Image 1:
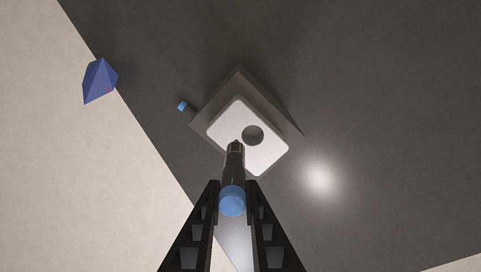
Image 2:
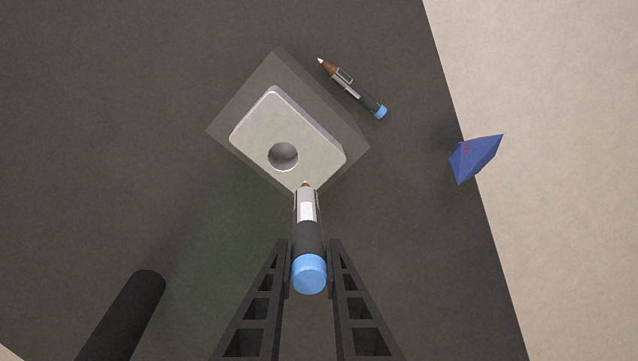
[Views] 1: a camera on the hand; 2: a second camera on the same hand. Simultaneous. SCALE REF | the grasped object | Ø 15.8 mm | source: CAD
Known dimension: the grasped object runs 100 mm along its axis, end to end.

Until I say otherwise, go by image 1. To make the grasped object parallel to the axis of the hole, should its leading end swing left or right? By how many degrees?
0.0°

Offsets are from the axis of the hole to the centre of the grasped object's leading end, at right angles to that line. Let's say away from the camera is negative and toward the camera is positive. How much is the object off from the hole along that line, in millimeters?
+7.9 mm

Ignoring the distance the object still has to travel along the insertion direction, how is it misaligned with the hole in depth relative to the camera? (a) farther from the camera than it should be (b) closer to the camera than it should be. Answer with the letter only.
b
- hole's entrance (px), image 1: x=252, y=135
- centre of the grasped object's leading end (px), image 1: x=236, y=139
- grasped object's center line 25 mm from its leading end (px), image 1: x=235, y=150
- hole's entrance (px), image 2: x=283, y=157
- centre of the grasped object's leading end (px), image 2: x=305, y=181
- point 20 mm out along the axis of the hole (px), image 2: x=281, y=166
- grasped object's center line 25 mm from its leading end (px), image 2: x=305, y=198
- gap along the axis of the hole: 30.2 mm
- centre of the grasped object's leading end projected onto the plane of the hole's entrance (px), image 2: x=304, y=165
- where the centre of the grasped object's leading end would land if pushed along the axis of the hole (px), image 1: x=237, y=129

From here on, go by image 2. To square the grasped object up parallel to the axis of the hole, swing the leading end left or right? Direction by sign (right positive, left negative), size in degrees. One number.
0.0
